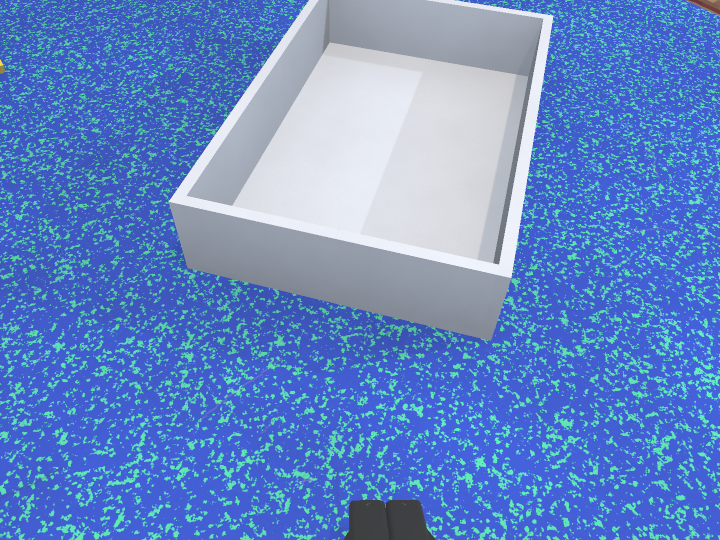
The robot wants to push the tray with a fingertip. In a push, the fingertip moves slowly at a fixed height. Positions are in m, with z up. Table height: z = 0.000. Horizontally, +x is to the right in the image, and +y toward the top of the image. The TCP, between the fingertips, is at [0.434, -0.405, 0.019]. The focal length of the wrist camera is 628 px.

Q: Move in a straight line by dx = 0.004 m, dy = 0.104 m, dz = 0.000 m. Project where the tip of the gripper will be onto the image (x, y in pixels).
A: [390, 204]

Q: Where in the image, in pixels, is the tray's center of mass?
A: [390, 139]

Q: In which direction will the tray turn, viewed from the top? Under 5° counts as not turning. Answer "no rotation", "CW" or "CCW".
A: no rotation

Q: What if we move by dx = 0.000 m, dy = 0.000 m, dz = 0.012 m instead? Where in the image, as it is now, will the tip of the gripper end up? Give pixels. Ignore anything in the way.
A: [387, 499]
